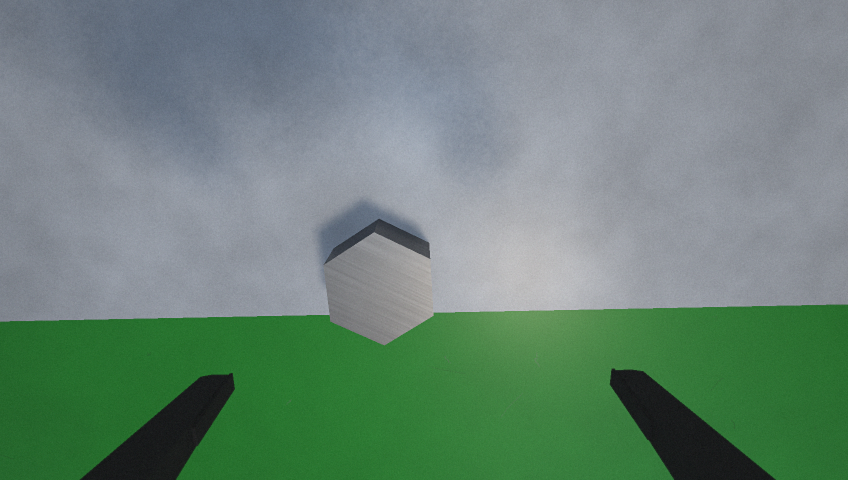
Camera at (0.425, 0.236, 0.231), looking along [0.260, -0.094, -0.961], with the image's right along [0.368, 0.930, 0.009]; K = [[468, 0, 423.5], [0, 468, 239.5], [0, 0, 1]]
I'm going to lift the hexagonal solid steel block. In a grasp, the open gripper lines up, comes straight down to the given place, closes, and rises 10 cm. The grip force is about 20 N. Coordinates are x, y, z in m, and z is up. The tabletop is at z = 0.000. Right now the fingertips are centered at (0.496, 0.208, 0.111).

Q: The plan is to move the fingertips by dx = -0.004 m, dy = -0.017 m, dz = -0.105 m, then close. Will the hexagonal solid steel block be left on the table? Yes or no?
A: No
